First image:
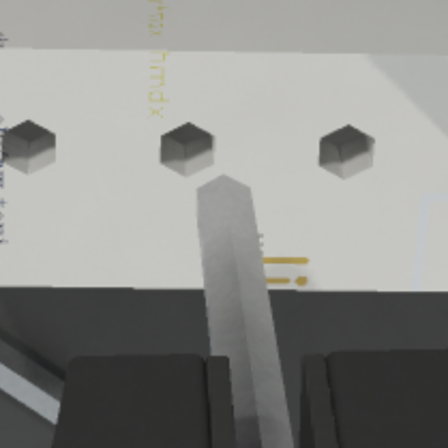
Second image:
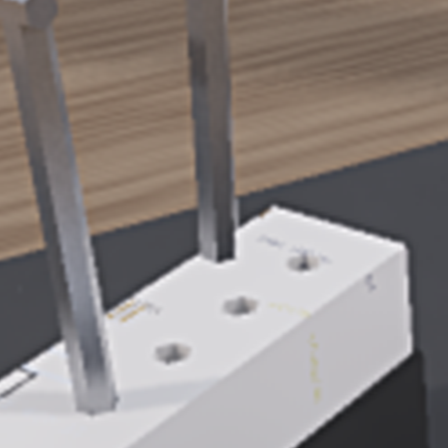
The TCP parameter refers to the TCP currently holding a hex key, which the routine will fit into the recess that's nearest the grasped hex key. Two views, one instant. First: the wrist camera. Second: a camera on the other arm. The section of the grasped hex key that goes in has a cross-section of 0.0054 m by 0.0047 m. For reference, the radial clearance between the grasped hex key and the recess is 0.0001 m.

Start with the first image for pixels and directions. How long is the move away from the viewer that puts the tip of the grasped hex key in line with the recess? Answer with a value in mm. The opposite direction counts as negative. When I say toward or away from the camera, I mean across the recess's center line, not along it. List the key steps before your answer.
The first image: tip at (223, 200), recess at (187, 149)
The second image: tip at (219, 255), recess at (240, 306)
Let g be the gap along the axis, d the offset away from the first image's camera, and s the offset to the right in the first image
s ≈ 2.7 mm
In the first image it looks 4.6 mm out along the axis: 0.46 g + 0.89 d - 0.01 s = 4.6
In the second image it looks 7.1 mm out along the axis: 0.87 g + 0.29 d - 0.41 s = 7.1
Solving: g = 9.3 mm, d = 0.4 mm
=> -0.4

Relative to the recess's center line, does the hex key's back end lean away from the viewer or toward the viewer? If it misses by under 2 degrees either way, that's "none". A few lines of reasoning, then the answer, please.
If it were straight, the hex key would be seen about 29° from end-on
It's seen about 24° from end-on
Its back end leans 29 - 24 = 5° toward the viewer, so its tip points away from the viewer
=> toward

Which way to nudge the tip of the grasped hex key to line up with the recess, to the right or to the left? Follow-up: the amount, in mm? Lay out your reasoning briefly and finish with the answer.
Tip at (223, 200), recess at (187, 149)
Gap along the axis ≈ 9.4 mm
Pushed straight in, it lands at (218, 150)
Its miss has a component of 30.3 px to the right
Scale that way ≈ 11.11 px/mm
Offset = 30.3 / 11.11 = 2.7 mm
=> 2.7 mm left
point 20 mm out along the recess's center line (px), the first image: (196, 262)
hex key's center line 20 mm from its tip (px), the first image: (237, 303)
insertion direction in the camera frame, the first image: [-0.02, -0.47, 0.88]
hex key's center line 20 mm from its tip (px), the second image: (212, 123)
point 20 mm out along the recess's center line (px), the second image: (223, 176)
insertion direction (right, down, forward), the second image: [-0.02, 0.82, 0.57]
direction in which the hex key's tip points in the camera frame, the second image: [-0.10, 0.79, 0.60]
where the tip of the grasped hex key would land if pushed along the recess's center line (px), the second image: (227, 314)

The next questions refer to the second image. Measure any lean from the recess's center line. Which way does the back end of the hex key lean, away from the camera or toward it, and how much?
Toward the camera, 3 degrees.

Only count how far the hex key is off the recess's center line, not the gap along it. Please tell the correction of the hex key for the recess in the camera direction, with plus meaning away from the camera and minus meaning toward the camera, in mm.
+2.0 mm

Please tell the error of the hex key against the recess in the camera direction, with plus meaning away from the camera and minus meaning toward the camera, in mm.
-2.0 mm
